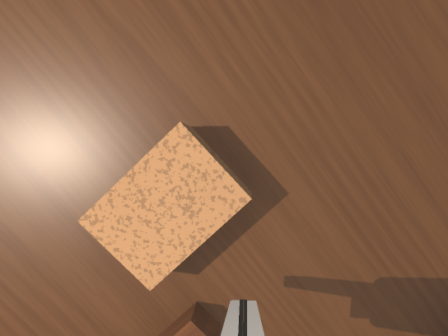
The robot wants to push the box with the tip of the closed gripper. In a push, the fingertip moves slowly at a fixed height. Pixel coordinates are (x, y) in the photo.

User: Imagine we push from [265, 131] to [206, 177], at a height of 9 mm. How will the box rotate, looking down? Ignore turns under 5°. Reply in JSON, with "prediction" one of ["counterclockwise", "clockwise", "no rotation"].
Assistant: {"prediction": "no rotation"}
